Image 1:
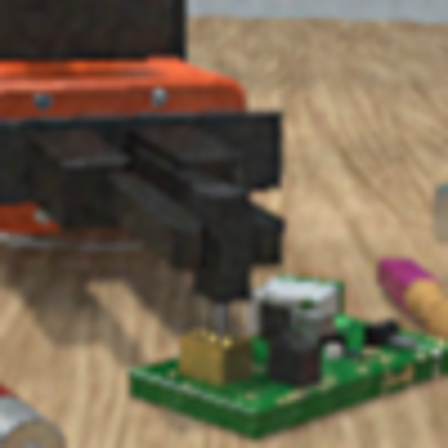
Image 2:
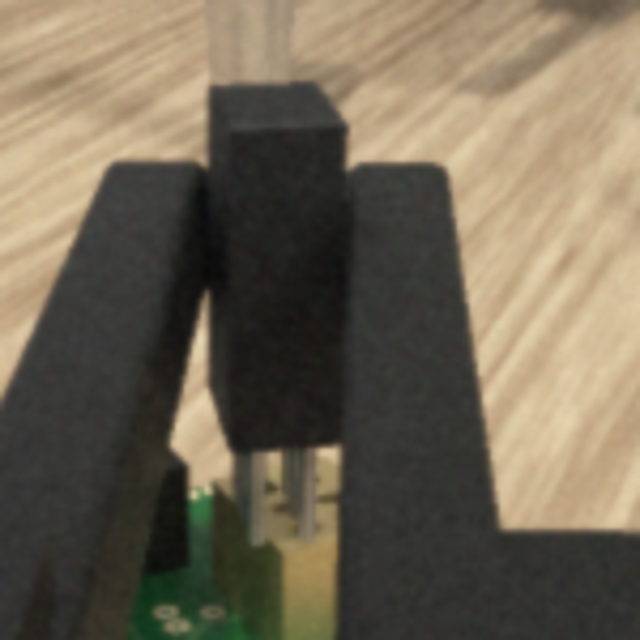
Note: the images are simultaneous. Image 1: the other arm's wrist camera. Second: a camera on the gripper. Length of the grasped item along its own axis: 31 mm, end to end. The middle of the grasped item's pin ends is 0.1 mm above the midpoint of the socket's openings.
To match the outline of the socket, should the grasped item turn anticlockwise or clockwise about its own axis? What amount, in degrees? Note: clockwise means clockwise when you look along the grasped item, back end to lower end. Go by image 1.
anticlockwise, 15°

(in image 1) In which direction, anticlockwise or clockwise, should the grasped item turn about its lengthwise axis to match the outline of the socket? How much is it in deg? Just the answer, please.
anticlockwise, 15°

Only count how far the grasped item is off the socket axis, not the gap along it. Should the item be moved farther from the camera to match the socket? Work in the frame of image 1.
No

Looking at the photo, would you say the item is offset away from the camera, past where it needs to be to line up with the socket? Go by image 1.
Yes

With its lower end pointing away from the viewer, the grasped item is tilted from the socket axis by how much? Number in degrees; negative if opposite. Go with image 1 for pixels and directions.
0

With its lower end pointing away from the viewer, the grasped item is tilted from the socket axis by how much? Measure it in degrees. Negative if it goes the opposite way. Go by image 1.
0

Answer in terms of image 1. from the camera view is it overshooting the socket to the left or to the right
to the right

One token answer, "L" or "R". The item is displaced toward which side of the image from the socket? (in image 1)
R

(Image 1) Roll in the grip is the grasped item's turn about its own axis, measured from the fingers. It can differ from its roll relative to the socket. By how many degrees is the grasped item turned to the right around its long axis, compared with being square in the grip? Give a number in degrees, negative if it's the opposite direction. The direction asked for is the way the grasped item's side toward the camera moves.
11
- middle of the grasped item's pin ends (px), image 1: (222, 331)
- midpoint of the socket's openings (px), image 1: (215, 336)
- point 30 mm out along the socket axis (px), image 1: (216, 195)
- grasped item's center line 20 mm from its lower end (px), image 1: (222, 239)
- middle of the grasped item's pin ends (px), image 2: (273, 516)
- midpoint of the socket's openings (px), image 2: (306, 501)
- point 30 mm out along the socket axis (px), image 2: (309, 102)
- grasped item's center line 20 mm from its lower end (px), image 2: (274, 248)
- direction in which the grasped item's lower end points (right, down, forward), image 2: [-0.02, 0.98, 0.20]
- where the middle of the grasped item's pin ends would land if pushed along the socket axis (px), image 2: (273, 518)
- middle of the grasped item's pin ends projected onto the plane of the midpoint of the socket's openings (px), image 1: (222, 332)
